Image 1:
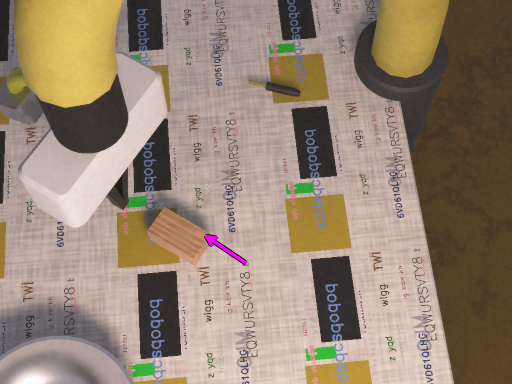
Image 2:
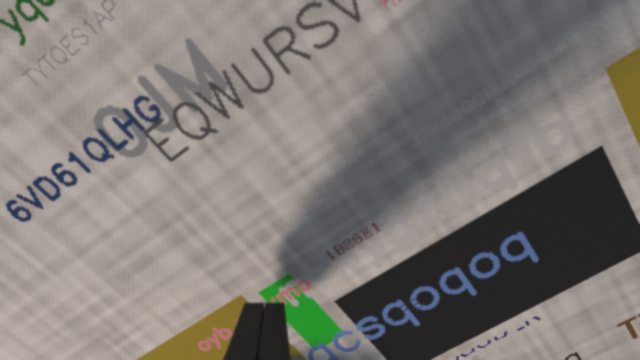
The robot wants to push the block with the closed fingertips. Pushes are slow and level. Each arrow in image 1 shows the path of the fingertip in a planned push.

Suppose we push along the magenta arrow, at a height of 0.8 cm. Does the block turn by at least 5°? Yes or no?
Yes
